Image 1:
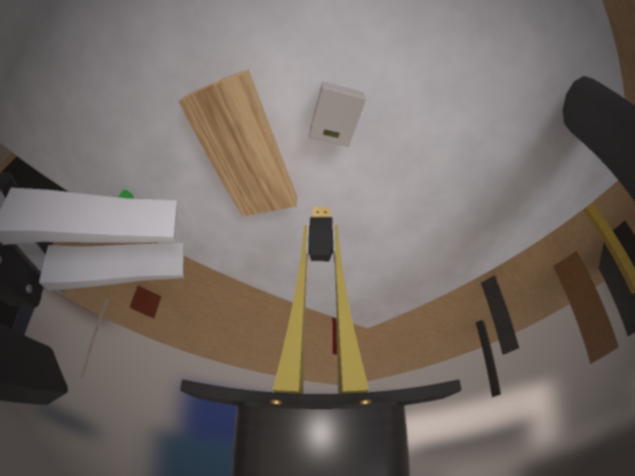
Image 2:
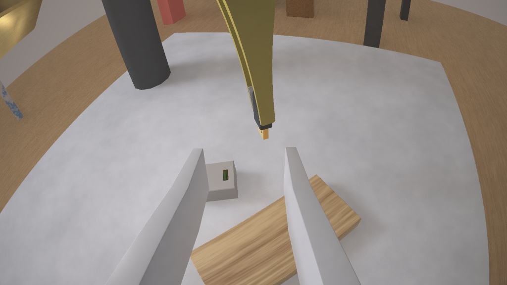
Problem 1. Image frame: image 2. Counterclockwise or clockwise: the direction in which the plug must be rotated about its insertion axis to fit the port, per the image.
clockwise
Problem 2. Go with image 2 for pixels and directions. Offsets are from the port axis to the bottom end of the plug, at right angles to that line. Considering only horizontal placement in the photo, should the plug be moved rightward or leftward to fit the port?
It should be moved leftward.
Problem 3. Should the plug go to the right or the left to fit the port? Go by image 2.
It should go to the left.
